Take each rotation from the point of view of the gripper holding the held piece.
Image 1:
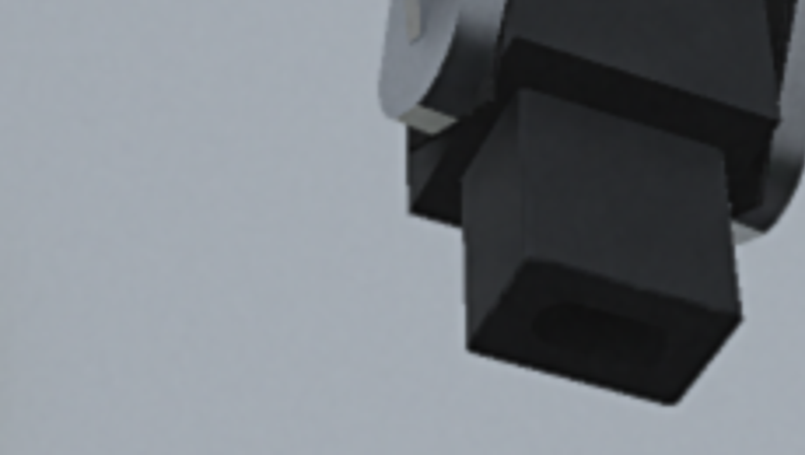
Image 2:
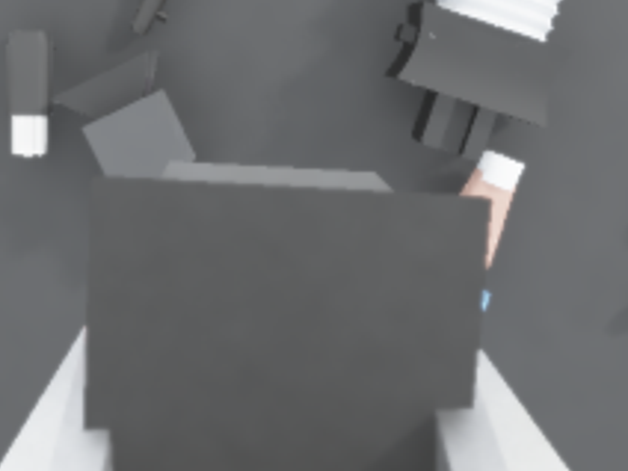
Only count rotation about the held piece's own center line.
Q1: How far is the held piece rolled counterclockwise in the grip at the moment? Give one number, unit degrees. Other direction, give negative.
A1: -6
